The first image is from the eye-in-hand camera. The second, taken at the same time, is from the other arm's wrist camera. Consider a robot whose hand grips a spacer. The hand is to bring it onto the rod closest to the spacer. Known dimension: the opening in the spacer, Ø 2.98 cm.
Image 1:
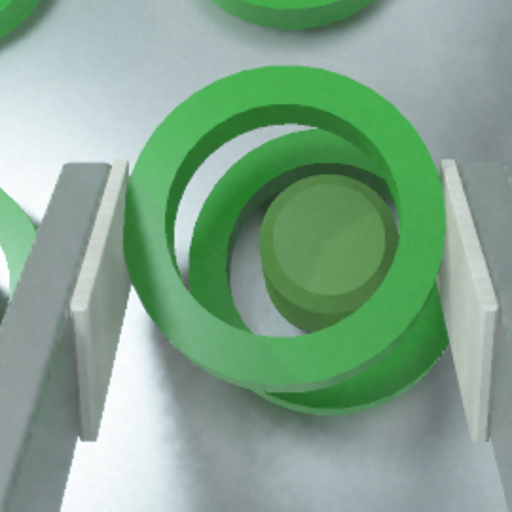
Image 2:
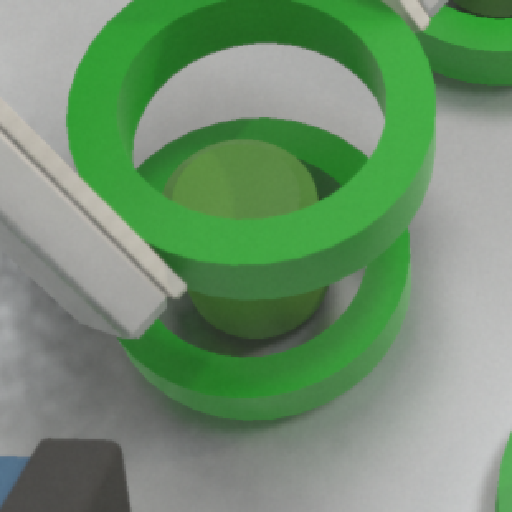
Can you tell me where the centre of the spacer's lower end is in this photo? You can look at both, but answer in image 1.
(286, 231)

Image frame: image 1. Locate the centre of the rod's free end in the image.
(329, 238)

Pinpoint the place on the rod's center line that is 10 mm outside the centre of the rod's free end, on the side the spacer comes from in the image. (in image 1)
(329, 218)

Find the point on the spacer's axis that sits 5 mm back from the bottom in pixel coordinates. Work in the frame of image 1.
(284, 221)

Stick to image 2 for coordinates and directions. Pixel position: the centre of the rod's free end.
(235, 198)

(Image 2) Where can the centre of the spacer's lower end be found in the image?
(261, 146)

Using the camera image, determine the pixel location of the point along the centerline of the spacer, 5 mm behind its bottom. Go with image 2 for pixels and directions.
(255, 120)

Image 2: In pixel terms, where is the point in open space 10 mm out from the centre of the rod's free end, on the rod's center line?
(221, 152)

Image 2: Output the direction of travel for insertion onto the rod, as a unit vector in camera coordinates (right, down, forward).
[0.00, 0.36, 0.93]

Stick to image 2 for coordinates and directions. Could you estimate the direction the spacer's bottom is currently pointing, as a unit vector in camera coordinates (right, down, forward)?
[-0.02, 0.39, 0.92]

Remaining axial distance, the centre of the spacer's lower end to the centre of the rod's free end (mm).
4.2 mm

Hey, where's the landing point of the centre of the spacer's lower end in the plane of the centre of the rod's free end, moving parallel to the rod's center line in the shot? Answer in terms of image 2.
(266, 165)

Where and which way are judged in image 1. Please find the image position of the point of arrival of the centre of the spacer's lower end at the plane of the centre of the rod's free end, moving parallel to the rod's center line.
(287, 239)

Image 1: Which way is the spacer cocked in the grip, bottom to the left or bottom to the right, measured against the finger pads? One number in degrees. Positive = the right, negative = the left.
+4

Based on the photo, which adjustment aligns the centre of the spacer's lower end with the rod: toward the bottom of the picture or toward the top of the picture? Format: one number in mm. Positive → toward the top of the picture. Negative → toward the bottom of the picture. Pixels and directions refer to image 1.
+0.1

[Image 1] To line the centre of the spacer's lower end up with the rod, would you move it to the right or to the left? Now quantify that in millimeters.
right, 5.7 mm

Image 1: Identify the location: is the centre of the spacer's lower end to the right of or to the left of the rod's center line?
left

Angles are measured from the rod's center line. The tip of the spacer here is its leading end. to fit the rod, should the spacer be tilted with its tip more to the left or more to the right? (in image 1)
left

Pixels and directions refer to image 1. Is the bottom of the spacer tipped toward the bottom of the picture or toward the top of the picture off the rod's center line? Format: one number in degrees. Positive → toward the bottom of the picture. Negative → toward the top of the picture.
0
